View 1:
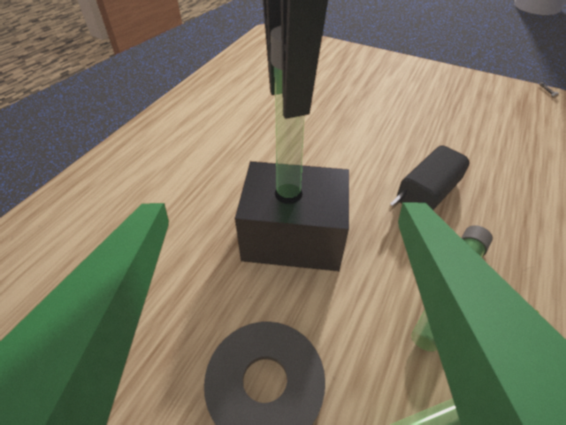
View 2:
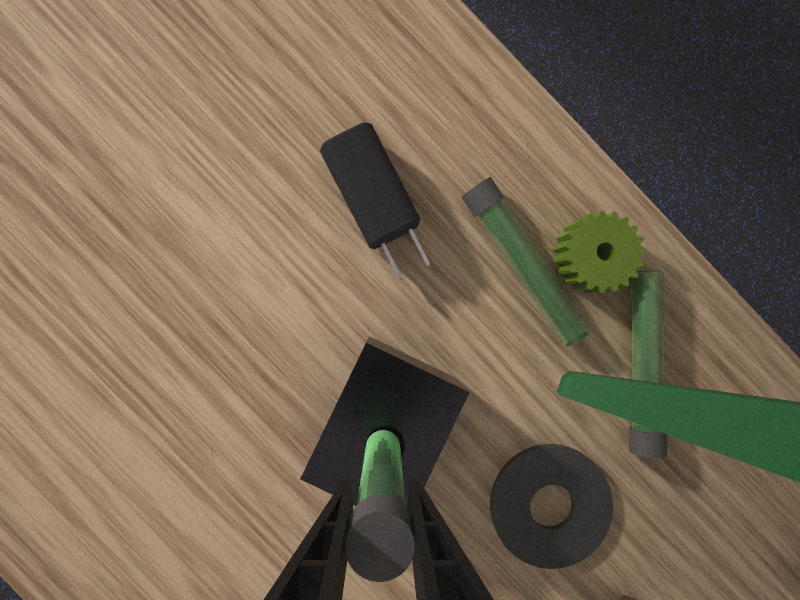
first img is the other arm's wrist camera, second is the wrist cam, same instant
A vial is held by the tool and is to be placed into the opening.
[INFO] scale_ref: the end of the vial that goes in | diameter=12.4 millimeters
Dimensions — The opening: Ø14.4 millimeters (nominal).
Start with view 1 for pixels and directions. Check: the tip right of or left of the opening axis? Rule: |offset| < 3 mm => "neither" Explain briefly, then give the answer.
Tip at [288, 189], opening at [288, 193]
Gap along the axis ≈ 2.1 mm
Pushed straight in, it lands at [288, 192]
Its miss has a component of 0.1 px left
Scale that way ≈ 1.95 px/mm
Offset = 0.1 / 1.95 = 0.1 mm
Answer: neither
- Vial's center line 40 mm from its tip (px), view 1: [289, 123]
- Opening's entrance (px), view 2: [385, 445]
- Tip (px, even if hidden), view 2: [383, 446]
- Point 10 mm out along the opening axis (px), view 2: [385, 453]
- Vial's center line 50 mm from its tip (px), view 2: [381, 498]
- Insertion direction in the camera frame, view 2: [-0.03, 0.01, 1.00]
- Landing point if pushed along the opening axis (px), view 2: [383, 445]
